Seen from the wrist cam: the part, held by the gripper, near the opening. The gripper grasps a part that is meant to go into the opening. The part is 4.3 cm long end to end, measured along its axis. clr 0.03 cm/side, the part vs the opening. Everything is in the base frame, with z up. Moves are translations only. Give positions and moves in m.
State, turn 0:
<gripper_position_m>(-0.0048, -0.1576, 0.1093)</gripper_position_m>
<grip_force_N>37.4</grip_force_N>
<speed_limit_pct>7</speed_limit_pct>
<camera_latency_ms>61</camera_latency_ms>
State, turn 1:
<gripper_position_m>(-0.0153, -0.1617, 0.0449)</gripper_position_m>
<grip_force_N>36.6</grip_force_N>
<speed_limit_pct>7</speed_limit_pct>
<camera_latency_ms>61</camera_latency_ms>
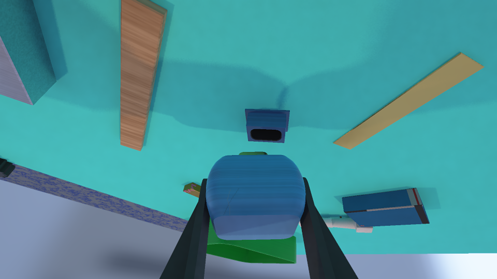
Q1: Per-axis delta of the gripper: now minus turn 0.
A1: (-0.0105, -0.0041, -0.0644)
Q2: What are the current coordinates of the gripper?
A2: (-0.0153, -0.1617, 0.0449)
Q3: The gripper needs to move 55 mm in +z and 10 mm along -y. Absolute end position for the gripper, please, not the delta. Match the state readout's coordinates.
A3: (-0.0153, -0.1717, 0.0999)
